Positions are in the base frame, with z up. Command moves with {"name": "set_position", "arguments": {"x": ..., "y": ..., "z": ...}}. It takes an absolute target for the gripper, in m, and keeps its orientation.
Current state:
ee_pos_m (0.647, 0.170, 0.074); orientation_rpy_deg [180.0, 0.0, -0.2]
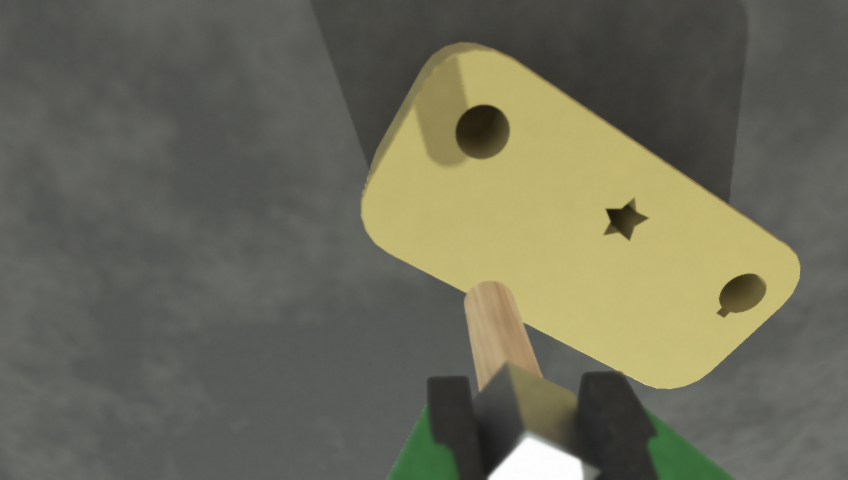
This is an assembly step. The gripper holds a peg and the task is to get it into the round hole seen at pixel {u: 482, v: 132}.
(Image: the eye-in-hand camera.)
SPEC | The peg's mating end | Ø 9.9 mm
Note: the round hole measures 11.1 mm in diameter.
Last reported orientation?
[180.0, 0.0, -0.2]
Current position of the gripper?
(0.647, 0.170, 0.074)
